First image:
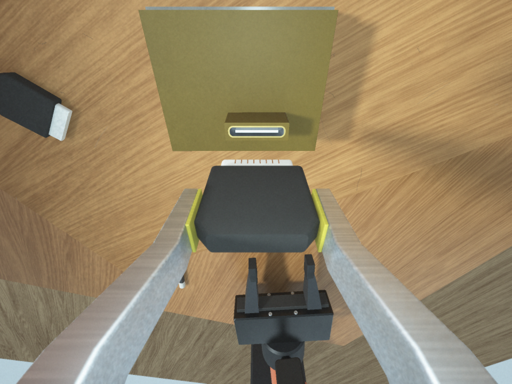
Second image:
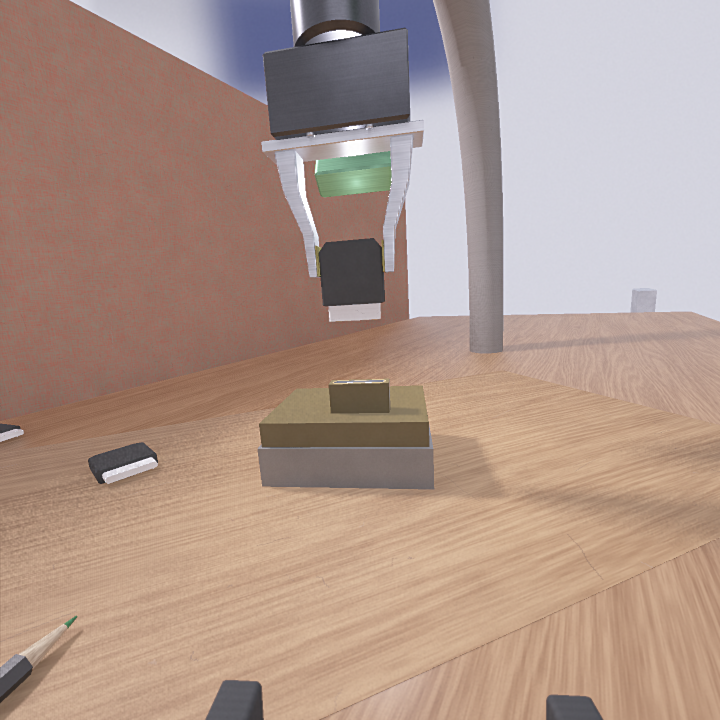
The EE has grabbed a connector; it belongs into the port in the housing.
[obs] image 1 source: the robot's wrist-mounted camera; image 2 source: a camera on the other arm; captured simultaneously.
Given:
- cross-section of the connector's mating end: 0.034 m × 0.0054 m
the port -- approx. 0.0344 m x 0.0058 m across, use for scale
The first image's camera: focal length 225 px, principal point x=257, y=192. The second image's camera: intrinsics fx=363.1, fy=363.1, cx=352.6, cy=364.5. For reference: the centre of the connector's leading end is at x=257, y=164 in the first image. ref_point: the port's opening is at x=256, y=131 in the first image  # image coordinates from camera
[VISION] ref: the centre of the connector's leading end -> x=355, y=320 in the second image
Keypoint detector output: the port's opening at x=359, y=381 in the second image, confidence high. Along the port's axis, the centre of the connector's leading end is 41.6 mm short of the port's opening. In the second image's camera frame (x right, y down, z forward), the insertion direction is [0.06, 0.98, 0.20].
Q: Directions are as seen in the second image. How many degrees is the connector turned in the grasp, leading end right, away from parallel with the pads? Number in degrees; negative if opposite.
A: 0

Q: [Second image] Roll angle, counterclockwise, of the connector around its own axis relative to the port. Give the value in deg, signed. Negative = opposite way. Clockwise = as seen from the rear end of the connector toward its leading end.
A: 0

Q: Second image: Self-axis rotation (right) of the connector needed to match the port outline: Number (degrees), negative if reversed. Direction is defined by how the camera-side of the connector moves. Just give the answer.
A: 0
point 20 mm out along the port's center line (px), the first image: x=256, y=145
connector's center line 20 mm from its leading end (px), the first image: x=257, y=188
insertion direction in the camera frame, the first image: [0.00, -0.59, 0.81]
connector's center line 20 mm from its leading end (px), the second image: x=353, y=289
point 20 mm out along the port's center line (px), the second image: x=357, y=352
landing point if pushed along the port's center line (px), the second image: x=359, y=381
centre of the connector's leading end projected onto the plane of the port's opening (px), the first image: x=256, y=131
